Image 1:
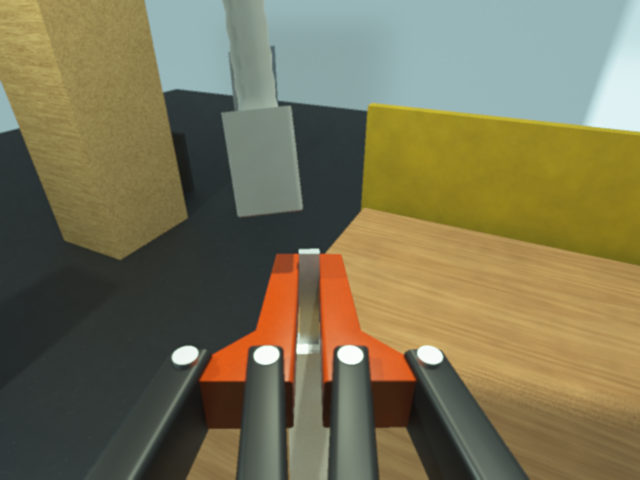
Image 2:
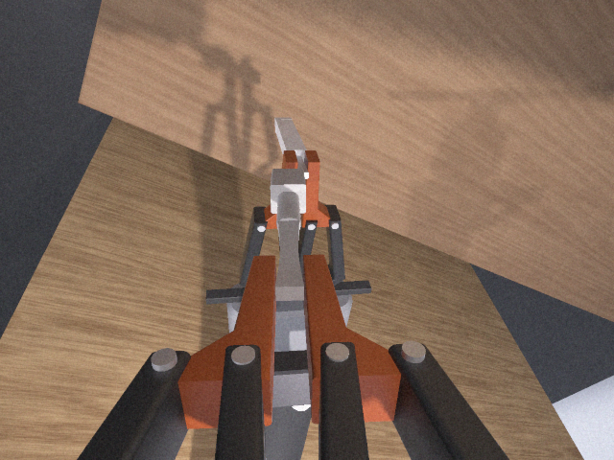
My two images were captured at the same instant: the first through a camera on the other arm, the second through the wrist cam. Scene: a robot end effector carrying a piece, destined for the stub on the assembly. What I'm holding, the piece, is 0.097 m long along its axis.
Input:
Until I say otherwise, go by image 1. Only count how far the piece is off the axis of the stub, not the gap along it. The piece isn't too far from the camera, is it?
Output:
Yes, it is.
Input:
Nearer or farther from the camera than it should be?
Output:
farther
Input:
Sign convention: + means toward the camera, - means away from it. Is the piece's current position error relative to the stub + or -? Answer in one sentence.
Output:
The error is -.
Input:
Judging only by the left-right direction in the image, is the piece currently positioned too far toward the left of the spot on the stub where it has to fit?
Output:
Yes
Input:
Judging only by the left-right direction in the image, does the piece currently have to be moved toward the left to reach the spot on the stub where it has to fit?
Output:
No
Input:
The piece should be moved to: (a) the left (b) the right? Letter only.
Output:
b
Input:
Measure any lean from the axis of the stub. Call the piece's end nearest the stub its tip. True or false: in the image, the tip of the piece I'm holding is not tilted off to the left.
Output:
True
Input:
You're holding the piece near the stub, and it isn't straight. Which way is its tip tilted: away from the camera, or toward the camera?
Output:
toward
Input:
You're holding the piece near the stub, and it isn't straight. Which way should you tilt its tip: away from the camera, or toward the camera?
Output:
away
